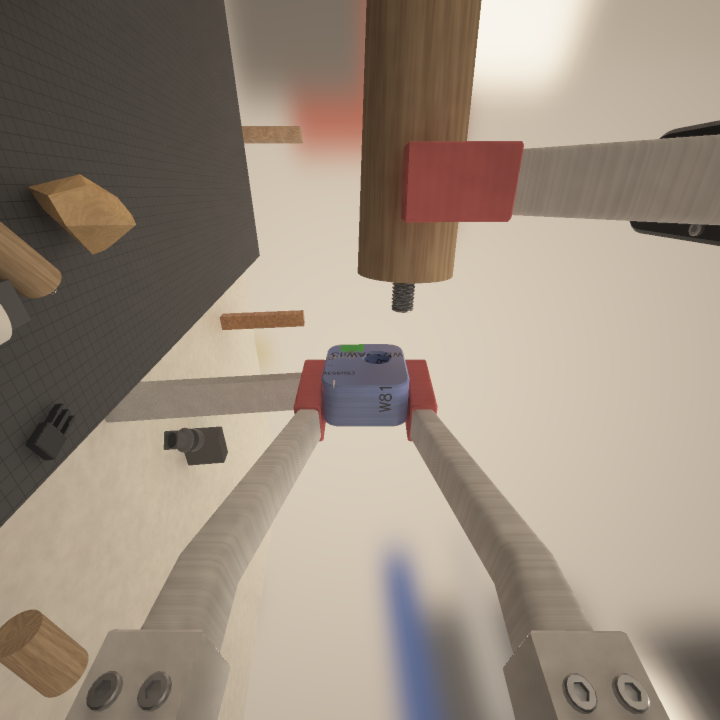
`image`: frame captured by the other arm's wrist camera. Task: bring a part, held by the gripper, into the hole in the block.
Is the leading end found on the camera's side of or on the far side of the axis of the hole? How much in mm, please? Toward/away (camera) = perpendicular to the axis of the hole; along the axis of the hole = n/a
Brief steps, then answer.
Leading end at (402, 309), hole at (376, 357)
Gap along the axis ≈ 18.3 mm
Pushed straight in, it lands at (399, 356)
Its miss has a component of 1.0 px away from the camera
Scale that way ≈ 1.15 px/mm
Offset = 1.0 / 1.15 = 0.9 mm
Final answer: Far side, 0.9 mm
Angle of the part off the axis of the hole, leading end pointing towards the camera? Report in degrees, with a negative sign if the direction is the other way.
2
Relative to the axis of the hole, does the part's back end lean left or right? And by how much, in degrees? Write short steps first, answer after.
Leading end at (402, 309)
50 mm back along its center line: (413, 141)
If it were straight, that would be at (410, 140)
The difference has a component of 3.7 px right
At about 3.51 px/mm, that's 3.7 / 3.51 = 1.1 mm
Its back end leans asin(1.1 / 50) = 1° that way, so its leading end points left
Final answer: Right, 1°
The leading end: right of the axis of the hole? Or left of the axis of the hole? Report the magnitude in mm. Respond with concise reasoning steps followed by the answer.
Leading end at (402, 309), hole at (376, 357)
Gap along the axis ≈ 18.3 mm
Pushed straight in, it lands at (399, 356)
Its miss has a component of 23.0 px right
Scale that way ≈ 2.67 px/mm
Offset = 23.0 / 2.67 = 8.6 mm
Final answer: Right, 8.6 mm
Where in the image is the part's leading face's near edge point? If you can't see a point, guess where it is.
(402, 312)
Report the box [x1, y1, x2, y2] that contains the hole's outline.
[364, 351, 389, 362]
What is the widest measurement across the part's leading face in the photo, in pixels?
22 px
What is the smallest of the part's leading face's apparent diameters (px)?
6 px
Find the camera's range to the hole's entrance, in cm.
13.0 cm
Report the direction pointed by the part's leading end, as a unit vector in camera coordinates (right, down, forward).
[-0.02, 0.90, 0.43]
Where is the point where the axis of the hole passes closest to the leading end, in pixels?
(377, 310)
